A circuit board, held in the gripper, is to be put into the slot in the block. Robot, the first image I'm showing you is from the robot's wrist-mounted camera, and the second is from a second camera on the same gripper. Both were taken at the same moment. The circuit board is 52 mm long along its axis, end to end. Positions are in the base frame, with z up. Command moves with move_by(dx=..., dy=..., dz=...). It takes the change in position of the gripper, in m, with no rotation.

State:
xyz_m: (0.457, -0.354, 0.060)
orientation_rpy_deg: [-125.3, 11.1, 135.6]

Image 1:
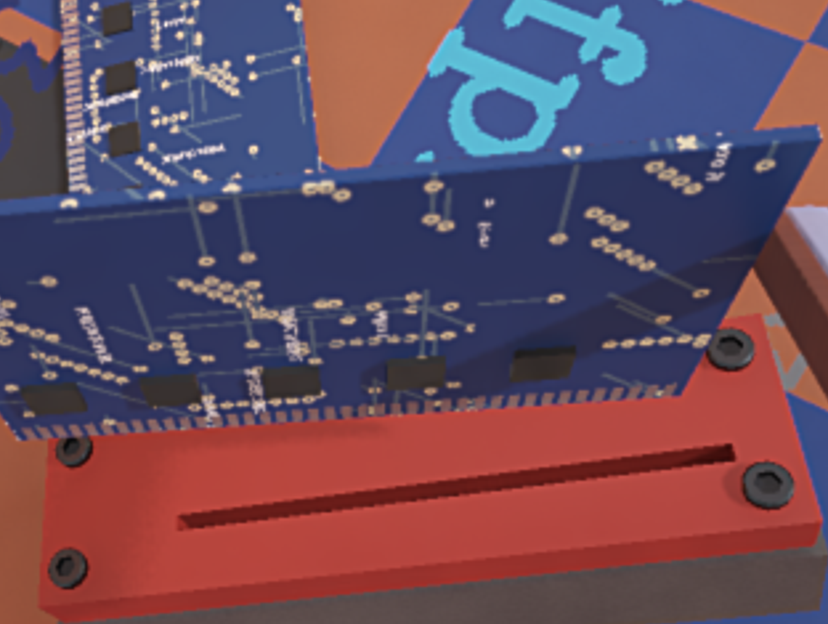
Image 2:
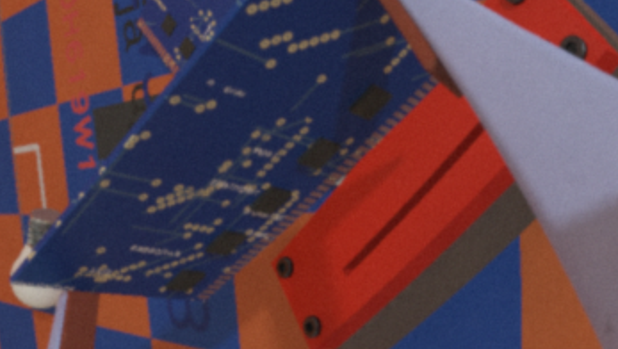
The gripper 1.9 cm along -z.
move_by(dx=0.000, dy=0.000, dz=-0.019)
